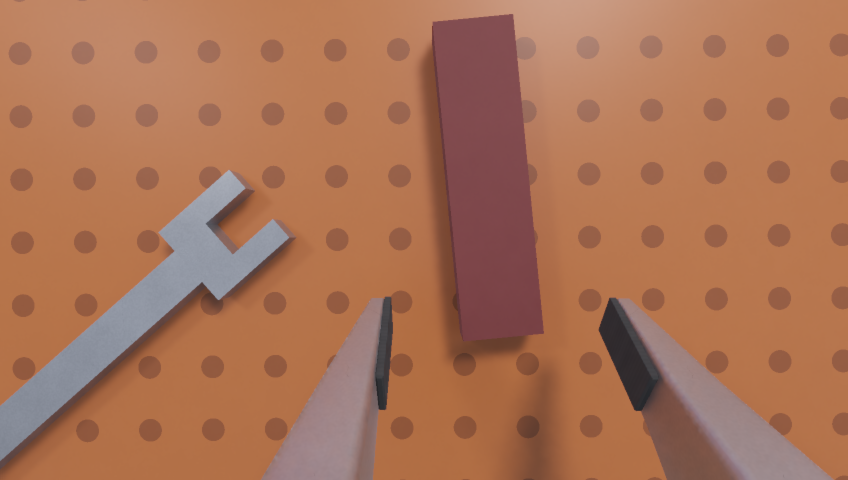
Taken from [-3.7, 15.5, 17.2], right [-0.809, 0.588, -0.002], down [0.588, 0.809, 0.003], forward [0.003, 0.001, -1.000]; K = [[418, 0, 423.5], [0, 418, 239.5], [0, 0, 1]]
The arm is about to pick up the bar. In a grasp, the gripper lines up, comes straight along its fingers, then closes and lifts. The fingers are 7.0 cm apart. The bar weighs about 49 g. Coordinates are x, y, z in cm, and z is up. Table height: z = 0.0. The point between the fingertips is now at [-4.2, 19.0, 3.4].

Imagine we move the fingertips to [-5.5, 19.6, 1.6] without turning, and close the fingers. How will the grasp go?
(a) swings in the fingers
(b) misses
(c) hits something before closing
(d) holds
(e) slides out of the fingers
d

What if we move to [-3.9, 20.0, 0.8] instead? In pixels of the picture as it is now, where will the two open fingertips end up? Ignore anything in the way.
[407, 327] and [585, 328]
